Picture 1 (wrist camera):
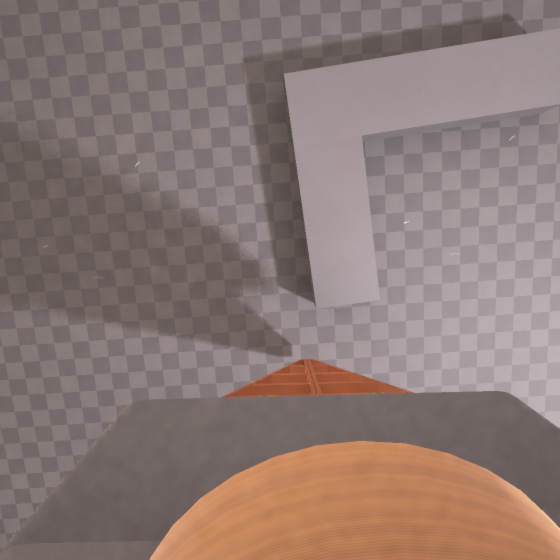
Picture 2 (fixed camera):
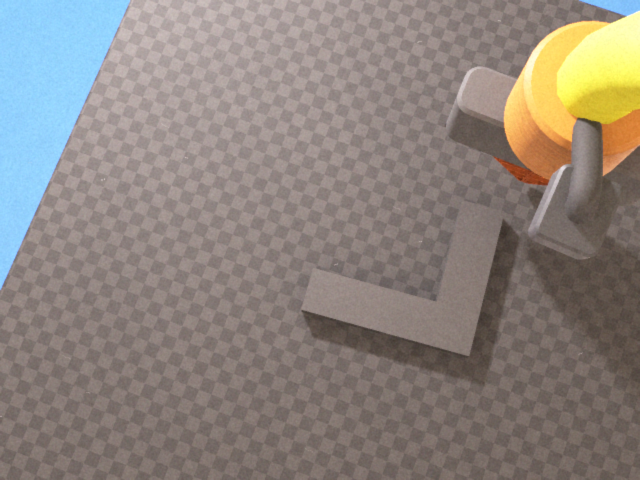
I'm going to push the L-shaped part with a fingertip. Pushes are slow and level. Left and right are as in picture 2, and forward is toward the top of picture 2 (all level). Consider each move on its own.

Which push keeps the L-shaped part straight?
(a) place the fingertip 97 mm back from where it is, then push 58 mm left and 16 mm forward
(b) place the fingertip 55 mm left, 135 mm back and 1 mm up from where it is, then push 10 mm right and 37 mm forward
(a)

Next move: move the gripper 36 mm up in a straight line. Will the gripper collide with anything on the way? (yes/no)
no

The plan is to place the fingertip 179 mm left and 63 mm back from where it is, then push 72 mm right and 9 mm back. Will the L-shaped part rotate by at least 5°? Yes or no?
No
